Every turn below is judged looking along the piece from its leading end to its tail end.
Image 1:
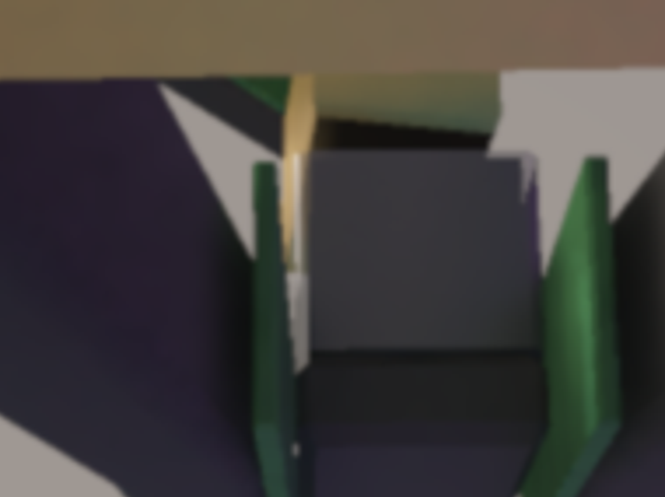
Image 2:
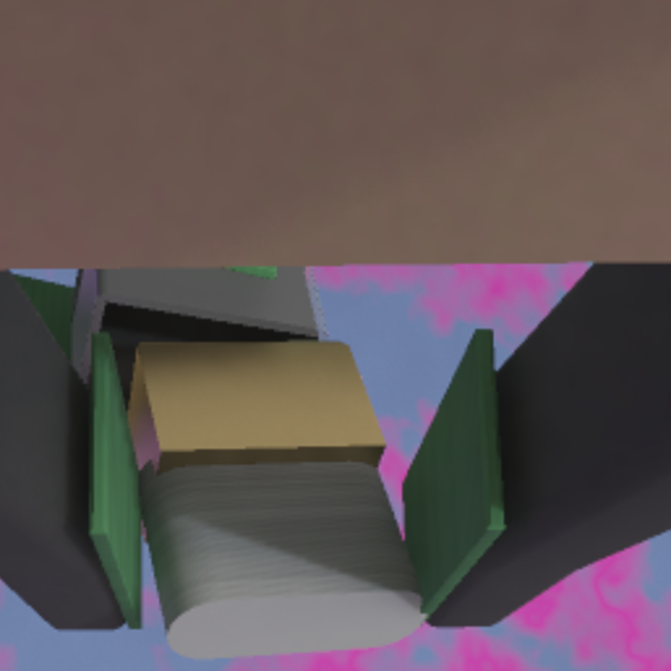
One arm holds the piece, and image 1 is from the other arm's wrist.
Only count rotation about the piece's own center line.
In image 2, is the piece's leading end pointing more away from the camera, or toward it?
away
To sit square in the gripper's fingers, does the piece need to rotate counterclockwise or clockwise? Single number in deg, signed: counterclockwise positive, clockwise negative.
-10
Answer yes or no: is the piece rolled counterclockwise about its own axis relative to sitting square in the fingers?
yes
